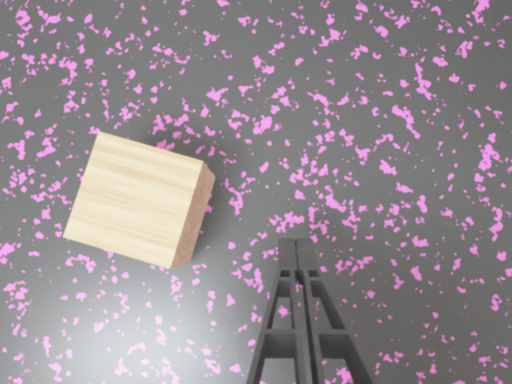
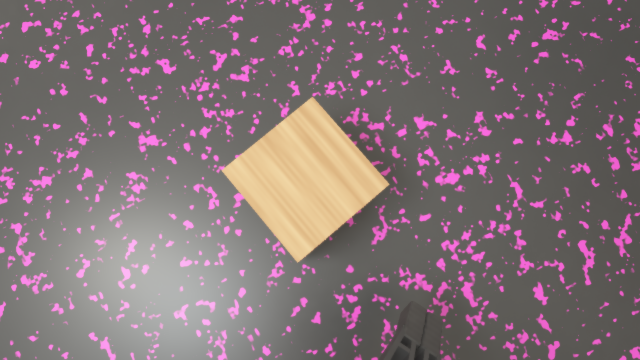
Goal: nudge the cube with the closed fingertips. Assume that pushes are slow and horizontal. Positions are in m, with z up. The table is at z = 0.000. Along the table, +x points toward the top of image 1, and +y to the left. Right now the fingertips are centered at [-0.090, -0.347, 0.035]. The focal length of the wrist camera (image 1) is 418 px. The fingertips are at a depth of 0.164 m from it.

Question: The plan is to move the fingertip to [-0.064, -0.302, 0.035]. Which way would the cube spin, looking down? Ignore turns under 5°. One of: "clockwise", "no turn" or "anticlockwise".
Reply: anticlockwise

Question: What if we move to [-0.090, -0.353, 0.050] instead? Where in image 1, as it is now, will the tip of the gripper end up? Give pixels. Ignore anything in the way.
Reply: [317, 246]

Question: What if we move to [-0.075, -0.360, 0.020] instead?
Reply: [321, 211]

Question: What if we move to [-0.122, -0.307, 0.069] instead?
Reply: [173, 351]

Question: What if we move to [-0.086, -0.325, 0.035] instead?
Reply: [240, 235]

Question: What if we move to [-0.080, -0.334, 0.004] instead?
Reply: [262, 223]
